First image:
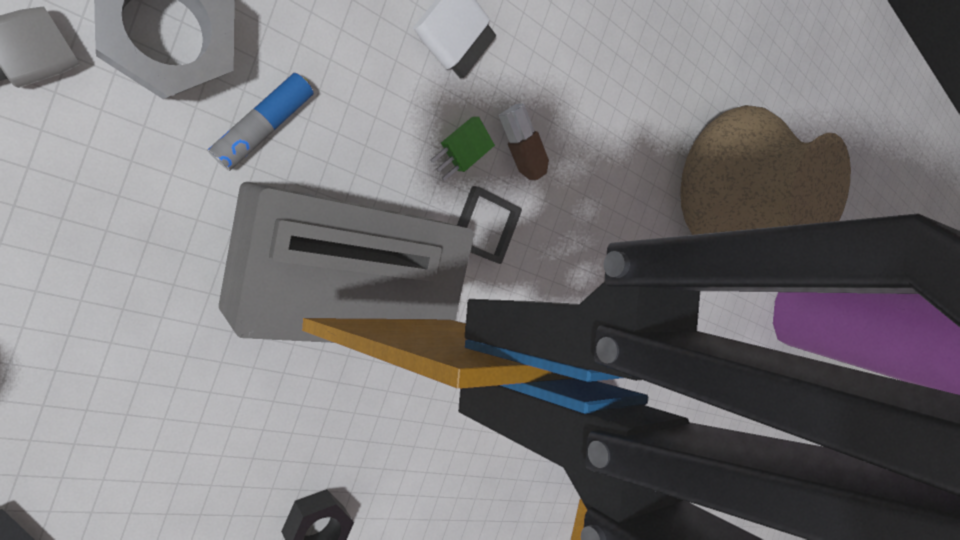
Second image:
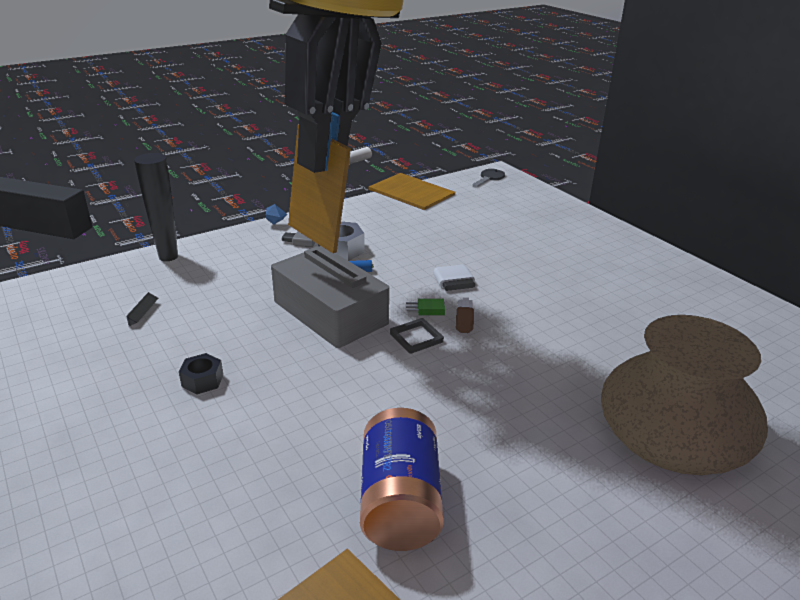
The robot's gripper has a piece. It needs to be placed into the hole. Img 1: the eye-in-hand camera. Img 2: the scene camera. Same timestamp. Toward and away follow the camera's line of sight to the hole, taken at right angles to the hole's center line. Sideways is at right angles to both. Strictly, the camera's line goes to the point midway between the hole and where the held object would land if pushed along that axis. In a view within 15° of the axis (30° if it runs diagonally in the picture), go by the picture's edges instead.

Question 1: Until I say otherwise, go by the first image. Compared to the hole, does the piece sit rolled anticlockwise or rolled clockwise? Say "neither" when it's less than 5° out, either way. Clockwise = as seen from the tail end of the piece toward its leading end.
neither

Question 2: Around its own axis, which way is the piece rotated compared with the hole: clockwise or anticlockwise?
Anticlockwise

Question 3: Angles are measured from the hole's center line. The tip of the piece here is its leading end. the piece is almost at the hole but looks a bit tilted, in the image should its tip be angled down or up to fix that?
its tip should be angled up.

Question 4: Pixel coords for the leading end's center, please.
(382, 324)

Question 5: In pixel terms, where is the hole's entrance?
(364, 253)

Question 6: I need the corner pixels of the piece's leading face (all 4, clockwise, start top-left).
(302, 317), (448, 319), (448, 329), (301, 330)

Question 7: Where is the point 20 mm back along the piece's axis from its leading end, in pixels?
(413, 333)

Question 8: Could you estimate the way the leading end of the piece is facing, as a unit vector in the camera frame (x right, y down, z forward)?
[-0.62, -0.05, 0.78]

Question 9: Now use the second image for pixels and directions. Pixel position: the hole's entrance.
(334, 263)

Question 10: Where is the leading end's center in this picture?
(311, 238)

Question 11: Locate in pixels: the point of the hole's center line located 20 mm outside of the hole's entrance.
(333, 240)

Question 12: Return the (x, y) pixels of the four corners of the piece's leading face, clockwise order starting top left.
(288, 225), (292, 224), (336, 252), (332, 253)

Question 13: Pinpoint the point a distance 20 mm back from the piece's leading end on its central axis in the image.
(314, 214)

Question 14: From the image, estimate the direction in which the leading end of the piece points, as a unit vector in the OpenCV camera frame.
[-0.16, 0.86, 0.48]

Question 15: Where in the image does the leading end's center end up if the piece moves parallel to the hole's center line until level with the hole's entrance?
(313, 270)

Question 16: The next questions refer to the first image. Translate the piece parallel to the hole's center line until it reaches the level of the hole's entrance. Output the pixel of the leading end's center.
(351, 303)

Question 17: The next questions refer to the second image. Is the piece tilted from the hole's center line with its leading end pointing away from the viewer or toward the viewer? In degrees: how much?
2° toward

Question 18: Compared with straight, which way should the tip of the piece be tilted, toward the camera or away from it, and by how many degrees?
Away from the camera, 2°

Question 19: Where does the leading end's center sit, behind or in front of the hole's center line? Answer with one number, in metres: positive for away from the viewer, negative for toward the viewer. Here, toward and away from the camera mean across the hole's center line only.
-0.0100

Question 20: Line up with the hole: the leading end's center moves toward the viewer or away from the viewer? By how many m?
0.0100 m away

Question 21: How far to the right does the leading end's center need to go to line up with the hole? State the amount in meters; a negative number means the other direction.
+0.0164

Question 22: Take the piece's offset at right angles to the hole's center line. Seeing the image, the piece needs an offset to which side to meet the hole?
The right
